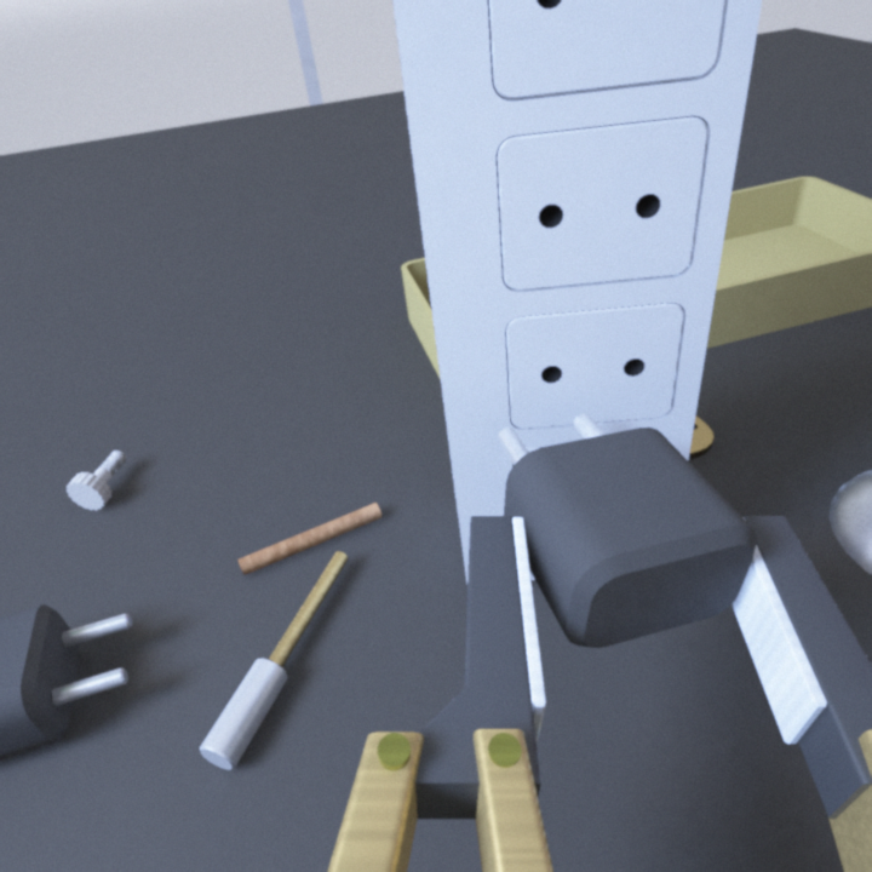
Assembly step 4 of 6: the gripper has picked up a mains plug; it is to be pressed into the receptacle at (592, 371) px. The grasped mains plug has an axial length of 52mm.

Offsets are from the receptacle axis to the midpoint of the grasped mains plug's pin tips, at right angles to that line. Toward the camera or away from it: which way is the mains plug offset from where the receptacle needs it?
Away

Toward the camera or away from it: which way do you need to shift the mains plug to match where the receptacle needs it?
Toward

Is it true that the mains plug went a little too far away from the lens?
Yes

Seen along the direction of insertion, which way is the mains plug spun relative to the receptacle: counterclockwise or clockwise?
It's spun clockwise.

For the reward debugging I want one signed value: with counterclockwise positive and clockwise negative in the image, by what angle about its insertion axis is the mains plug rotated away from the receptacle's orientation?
-6°

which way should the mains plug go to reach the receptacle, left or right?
right

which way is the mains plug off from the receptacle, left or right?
left

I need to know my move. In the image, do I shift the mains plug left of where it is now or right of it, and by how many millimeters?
Right of it, 14 mm

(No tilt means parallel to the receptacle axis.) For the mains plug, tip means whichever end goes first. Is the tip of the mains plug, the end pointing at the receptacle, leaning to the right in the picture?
No

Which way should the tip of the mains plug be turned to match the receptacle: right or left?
Right
